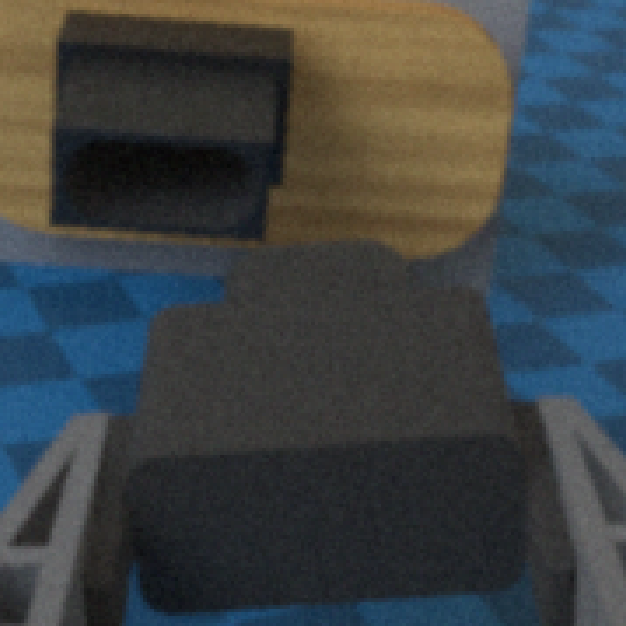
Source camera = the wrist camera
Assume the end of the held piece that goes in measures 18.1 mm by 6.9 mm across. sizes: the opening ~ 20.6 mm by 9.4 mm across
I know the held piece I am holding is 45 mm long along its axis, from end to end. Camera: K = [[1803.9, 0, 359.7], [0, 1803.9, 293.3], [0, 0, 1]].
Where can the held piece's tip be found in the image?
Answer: x=318, y=268

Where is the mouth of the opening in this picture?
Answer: x=160, y=184

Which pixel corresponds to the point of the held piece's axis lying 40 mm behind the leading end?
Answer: x=327, y=489

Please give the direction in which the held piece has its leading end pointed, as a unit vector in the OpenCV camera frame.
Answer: [-0.04, -0.44, 0.90]

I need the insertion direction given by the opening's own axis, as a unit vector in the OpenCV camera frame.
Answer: [-0.04, -0.44, 0.90]

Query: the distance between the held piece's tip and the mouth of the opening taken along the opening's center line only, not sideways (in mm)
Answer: 20.9 mm

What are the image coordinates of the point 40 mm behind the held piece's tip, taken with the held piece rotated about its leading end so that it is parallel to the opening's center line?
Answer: x=326, y=489

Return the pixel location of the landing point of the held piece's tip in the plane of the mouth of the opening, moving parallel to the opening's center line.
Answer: x=315, y=185

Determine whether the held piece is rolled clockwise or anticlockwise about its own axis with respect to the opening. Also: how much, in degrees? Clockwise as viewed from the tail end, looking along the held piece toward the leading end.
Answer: anticlockwise, 9°

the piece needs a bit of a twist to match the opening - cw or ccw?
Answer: cw

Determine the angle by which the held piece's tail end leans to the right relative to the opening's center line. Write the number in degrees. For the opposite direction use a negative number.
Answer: 0

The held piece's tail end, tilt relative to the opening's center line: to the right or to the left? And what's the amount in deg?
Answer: 0°

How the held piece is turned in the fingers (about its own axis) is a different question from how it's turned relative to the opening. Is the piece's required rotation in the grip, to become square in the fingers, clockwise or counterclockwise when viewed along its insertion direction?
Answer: Clockwise

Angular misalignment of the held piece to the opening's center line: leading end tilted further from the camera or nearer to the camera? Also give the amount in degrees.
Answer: 0°

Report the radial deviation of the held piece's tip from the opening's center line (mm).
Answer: 16.5 mm
